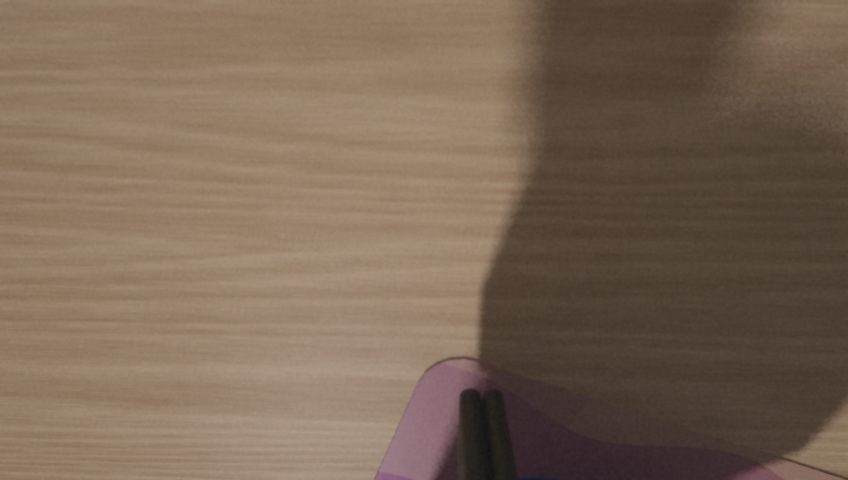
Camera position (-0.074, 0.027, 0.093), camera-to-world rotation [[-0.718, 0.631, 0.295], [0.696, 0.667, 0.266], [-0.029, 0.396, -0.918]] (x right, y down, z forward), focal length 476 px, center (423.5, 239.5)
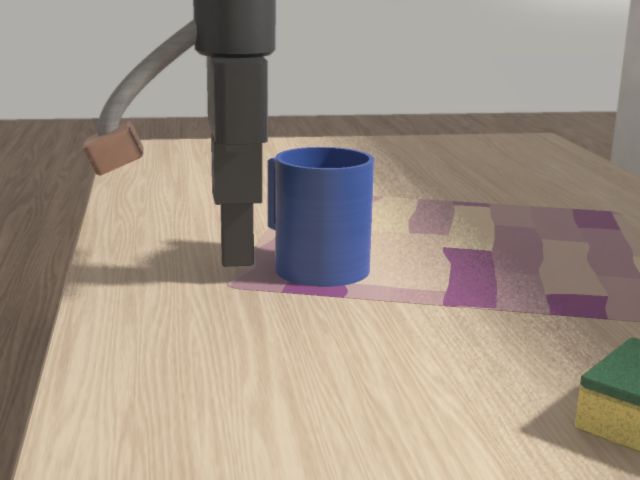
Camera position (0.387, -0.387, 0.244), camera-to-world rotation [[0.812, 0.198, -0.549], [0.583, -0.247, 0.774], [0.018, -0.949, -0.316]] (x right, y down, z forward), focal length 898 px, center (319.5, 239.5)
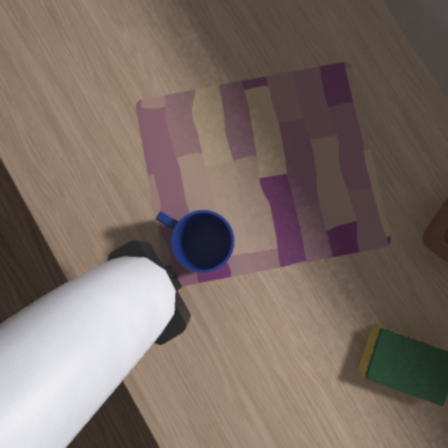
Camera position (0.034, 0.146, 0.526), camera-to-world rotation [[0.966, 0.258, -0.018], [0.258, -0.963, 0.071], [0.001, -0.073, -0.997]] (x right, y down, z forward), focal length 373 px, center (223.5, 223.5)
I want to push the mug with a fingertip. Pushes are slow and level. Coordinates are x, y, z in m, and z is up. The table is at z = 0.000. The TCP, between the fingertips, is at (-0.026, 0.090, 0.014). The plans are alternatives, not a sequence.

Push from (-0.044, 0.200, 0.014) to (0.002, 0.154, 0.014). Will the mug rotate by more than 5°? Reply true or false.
false

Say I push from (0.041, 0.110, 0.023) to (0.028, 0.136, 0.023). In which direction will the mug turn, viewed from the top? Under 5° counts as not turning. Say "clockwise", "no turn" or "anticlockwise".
anticlockwise

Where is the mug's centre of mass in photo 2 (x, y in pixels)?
(318, 220)

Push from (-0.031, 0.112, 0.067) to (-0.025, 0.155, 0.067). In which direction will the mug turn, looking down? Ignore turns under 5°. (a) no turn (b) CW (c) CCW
b

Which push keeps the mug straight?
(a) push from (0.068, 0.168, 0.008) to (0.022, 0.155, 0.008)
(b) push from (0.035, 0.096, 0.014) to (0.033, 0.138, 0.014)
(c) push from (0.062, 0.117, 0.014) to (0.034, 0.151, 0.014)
(a)
